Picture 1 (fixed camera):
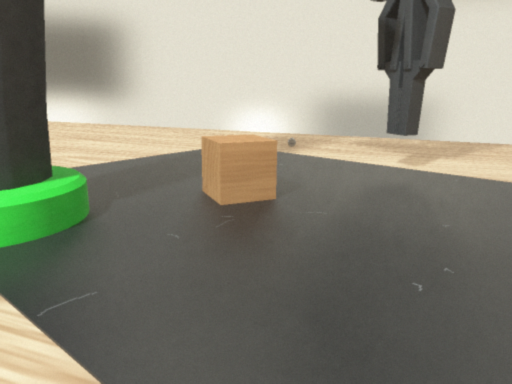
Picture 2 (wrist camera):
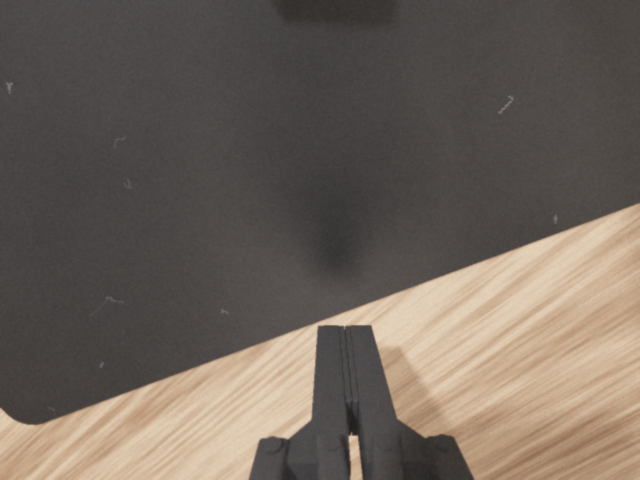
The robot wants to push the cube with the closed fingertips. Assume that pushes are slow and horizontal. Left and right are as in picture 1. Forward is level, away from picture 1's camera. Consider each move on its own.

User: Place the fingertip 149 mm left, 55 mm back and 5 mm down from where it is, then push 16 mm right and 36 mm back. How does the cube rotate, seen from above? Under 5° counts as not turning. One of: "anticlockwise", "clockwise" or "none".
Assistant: none

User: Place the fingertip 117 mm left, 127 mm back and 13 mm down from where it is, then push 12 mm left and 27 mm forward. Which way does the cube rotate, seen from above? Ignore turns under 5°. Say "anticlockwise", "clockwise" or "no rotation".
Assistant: no rotation

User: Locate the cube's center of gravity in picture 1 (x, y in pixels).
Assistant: [238, 167]

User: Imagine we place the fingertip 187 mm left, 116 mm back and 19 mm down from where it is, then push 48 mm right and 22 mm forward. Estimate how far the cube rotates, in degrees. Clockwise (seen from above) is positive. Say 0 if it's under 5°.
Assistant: 0

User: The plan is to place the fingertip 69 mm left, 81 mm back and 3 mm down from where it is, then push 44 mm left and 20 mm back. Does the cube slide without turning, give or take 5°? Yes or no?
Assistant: No

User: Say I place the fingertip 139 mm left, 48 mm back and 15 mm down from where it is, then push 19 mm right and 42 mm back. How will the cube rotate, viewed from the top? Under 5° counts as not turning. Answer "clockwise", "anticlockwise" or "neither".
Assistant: clockwise

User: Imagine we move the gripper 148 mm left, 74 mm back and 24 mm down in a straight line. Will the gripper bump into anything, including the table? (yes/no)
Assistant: yes

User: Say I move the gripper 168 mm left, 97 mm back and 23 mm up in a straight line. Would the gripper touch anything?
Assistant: No.

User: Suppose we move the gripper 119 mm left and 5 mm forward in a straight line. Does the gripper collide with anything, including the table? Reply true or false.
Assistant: false
